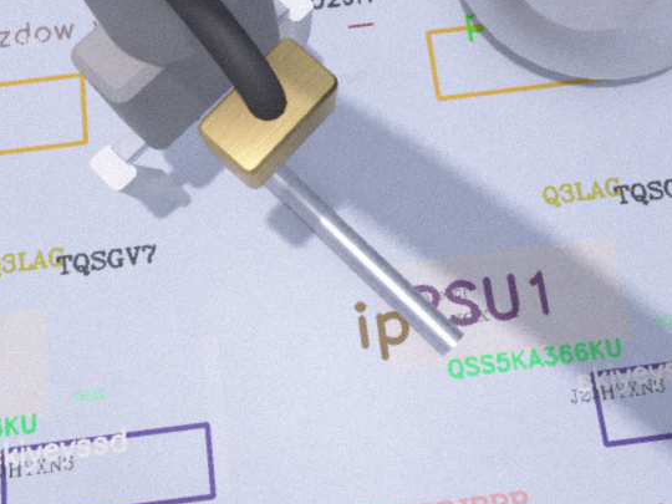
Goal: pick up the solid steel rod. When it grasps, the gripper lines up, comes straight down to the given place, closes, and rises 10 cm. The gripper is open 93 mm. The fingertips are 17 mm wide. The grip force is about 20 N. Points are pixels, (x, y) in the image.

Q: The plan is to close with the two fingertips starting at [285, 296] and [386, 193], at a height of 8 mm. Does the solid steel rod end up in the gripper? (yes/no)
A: yes
